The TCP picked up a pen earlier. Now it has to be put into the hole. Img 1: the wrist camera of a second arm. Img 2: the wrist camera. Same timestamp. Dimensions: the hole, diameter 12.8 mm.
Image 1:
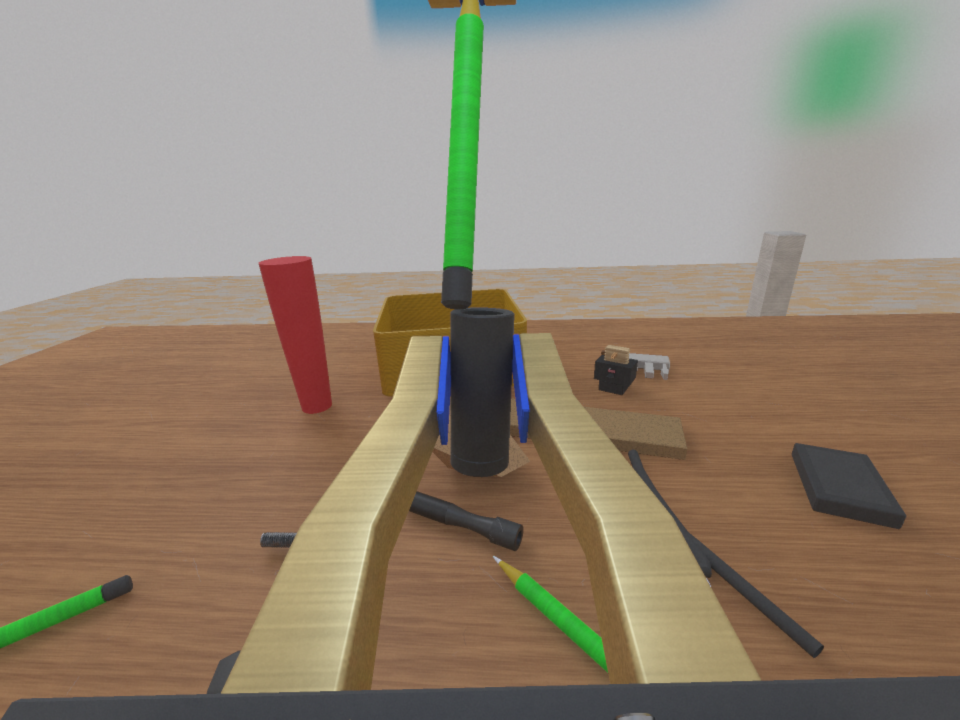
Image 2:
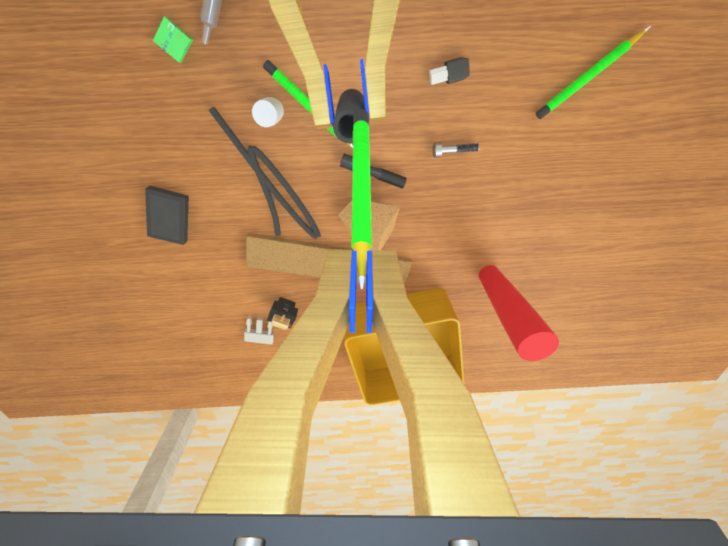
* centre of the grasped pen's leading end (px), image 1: (456, 306)
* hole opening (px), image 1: (482, 311)
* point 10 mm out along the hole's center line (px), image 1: (483, 277)
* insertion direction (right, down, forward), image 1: [-0.02, 0.97, 0.25]
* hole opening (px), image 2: (349, 126)
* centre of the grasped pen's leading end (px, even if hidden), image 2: (361, 115)
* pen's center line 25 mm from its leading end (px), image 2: (361, 146)
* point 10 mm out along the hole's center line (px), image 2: (348, 132)
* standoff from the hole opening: 2.1 mm
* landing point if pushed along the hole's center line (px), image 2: (361, 113)
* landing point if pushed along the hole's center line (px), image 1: (456, 314)
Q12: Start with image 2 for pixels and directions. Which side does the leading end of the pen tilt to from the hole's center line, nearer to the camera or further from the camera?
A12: nearer
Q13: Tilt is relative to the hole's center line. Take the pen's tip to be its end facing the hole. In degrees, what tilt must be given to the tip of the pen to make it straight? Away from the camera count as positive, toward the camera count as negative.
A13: +20°
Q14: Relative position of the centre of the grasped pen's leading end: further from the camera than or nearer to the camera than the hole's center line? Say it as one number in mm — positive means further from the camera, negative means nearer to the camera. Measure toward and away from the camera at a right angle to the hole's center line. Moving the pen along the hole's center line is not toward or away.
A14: -7.6
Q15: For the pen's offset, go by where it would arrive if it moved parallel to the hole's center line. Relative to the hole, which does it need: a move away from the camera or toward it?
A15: away
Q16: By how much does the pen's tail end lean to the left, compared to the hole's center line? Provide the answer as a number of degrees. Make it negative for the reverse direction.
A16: -3
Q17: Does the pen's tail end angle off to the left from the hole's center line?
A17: no
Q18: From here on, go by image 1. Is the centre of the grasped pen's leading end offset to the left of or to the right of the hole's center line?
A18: left
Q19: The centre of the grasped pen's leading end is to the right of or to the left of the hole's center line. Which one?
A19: left
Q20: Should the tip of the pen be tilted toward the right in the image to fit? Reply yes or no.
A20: yes
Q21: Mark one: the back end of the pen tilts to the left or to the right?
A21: right
